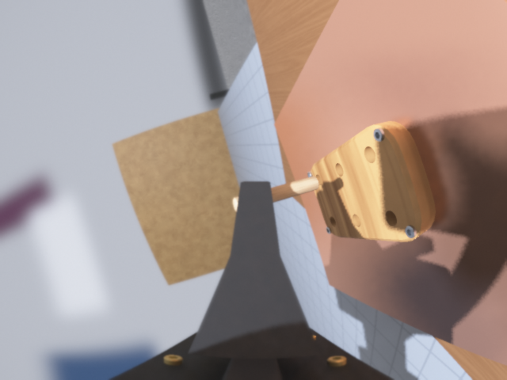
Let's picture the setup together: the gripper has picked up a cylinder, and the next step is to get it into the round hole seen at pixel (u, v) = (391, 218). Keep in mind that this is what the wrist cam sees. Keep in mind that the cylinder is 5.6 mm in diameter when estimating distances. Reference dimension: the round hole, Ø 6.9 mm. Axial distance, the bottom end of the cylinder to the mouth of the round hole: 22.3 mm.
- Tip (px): (316, 182)
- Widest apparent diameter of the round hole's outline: 17 px
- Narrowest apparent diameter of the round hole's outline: 10 px
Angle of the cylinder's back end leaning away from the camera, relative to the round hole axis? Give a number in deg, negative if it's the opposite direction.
-7
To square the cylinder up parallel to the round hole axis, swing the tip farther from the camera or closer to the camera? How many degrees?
Closer, 7°
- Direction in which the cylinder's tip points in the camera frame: [0.93, -0.25, 0.28]
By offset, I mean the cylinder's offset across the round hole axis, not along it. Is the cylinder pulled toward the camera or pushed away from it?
pushed
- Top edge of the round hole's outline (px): (388, 210)
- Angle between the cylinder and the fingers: 70°
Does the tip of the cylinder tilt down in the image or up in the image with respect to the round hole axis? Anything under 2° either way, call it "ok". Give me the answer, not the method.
ok
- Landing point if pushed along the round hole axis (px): (358, 167)
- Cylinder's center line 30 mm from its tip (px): (245, 202)
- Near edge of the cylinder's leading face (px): (318, 180)
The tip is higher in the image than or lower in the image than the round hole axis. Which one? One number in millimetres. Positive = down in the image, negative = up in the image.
-25.1
